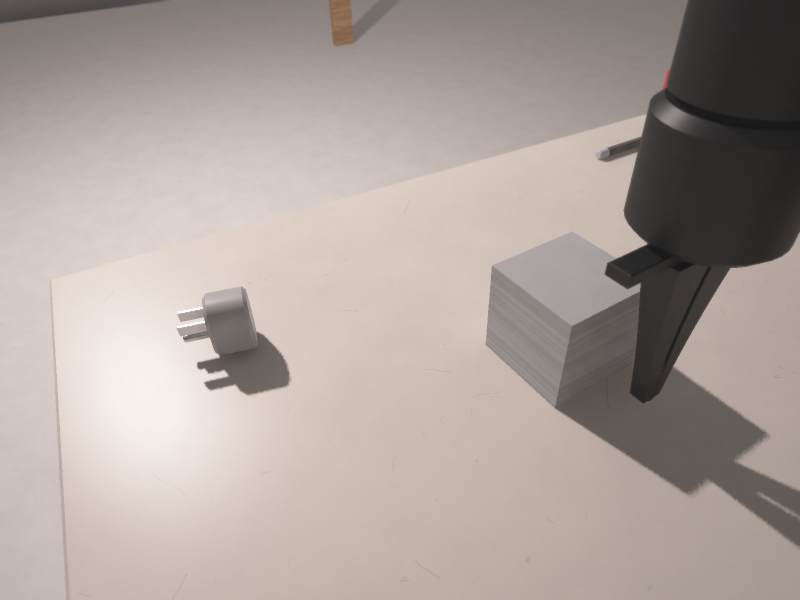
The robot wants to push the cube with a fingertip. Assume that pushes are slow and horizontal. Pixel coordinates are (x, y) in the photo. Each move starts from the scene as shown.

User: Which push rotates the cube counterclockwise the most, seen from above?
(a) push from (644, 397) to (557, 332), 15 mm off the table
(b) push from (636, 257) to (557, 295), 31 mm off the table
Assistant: (b)

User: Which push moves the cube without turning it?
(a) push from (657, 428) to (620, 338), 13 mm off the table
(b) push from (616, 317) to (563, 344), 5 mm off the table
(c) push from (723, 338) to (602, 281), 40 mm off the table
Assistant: (b)

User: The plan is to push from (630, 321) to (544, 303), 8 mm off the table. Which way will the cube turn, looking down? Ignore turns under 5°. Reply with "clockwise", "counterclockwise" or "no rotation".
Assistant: counterclockwise

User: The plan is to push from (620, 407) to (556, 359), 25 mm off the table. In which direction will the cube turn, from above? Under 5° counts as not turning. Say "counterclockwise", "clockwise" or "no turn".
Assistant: clockwise

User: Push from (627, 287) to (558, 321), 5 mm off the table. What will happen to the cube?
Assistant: It slides, and turns counterclockwise by about 20° (seen from above).

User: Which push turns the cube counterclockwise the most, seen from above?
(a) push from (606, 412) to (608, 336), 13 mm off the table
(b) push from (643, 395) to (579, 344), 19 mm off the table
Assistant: (a)
